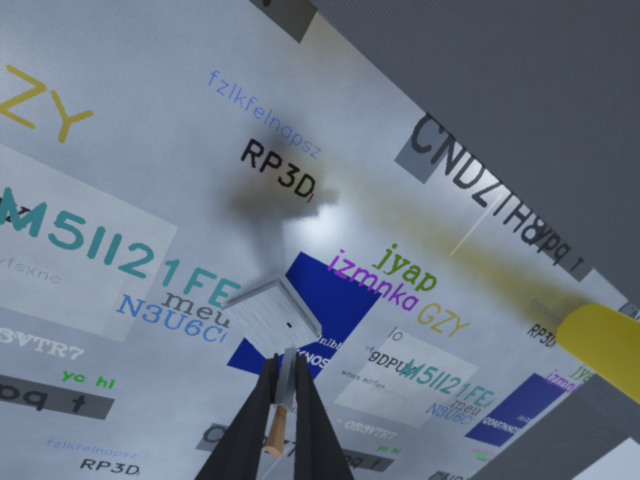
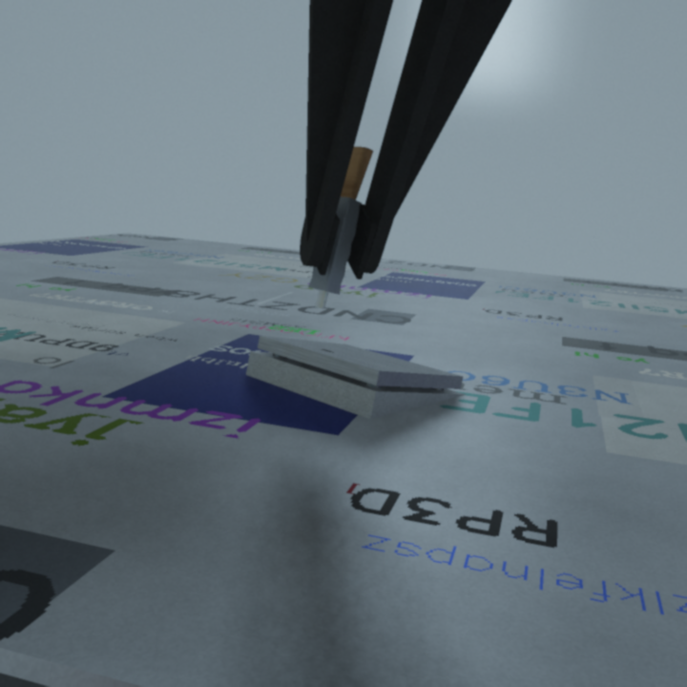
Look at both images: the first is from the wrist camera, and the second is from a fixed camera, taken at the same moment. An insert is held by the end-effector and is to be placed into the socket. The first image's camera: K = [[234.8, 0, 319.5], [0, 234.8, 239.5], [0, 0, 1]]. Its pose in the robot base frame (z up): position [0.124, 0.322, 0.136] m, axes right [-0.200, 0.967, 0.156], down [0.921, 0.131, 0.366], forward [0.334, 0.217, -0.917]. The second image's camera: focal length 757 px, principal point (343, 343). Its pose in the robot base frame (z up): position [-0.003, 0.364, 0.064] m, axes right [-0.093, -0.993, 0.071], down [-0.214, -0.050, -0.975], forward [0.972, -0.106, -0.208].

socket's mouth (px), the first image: (289, 325)
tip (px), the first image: (294, 344)
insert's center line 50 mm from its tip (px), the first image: (274, 446)
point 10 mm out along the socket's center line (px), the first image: (287, 337)
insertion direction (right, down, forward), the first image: [0.00, -0.45, 0.89]
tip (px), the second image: (319, 307)
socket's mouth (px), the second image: (327, 350)
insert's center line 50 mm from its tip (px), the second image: (358, 155)
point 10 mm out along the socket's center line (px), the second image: (333, 319)
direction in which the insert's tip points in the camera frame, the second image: [-0.25, 0.97, 0.02]
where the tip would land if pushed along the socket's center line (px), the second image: (311, 347)
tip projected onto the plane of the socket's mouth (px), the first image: (296, 327)
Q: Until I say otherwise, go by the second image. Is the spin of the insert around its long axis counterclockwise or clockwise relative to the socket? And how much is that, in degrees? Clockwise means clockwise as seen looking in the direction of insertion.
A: Hard to tell from this view: probably between 28° clockwise and 7° counterclockwise. A closer look or another angle would help.
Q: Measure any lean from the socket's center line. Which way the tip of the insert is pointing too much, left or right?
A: It points too much to the left.
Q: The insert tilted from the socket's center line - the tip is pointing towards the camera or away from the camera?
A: towards
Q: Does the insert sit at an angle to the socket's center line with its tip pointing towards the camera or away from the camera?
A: towards
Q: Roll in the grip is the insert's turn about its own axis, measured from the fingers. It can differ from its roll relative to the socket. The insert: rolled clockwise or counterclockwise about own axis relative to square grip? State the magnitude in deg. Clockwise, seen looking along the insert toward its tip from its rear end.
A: Unclear from this view: somewhere between 22° counterclockwise and 57° counterclockwise. I'd look again from closer, or from another side.
